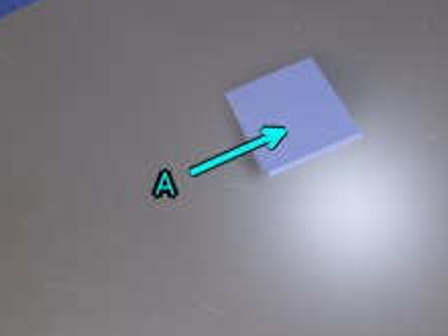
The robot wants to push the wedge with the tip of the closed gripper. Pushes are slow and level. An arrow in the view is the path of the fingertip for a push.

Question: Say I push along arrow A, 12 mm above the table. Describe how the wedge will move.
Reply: It slides along with almost no turn.
